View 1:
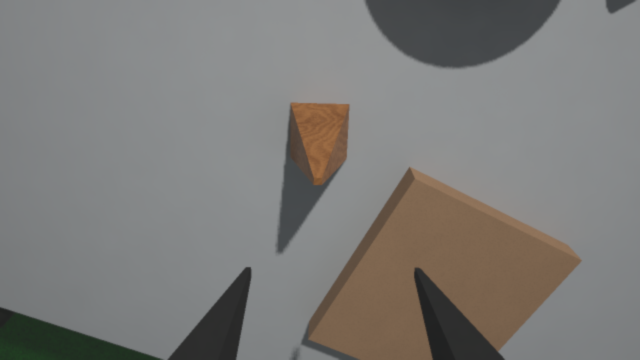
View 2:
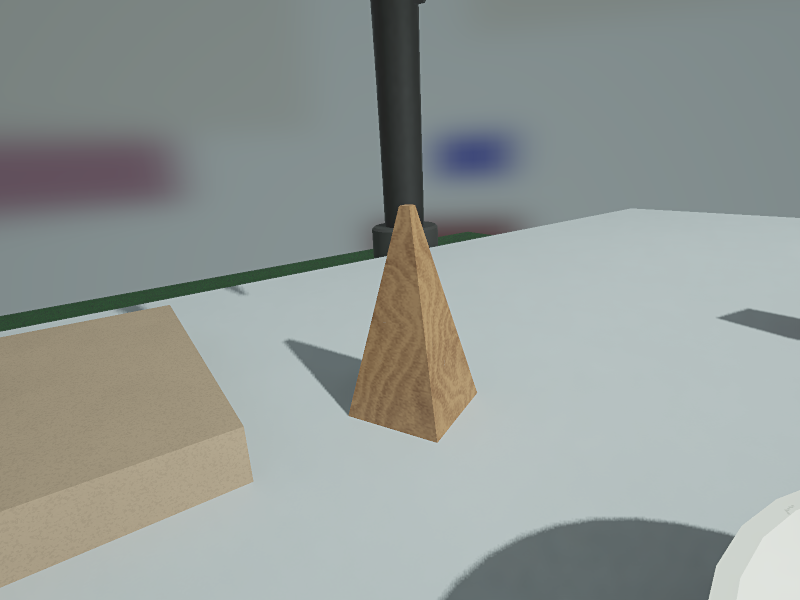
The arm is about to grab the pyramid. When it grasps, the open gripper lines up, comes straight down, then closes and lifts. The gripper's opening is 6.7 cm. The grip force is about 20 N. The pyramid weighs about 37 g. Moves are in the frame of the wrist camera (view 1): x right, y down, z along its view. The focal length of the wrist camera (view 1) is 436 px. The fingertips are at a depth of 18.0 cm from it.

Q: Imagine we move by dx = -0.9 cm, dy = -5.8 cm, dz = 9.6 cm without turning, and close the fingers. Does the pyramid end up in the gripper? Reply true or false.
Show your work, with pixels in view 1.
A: Open fingertips: (260, 147) and (366, 147)
Their height above the table: 5.3 cm
Way in: clear.
The fingers overlap it by 2.6 cm from their tips.
Width at the pads: 1.9 cm
Once gripped, the pads press on it about 10° from head-on.
Weight: about 37 g
Center of mass: (319, 142), 0.7 cm horizontally from the middle of where it's gripped
The pads can hold that.
Answer: true
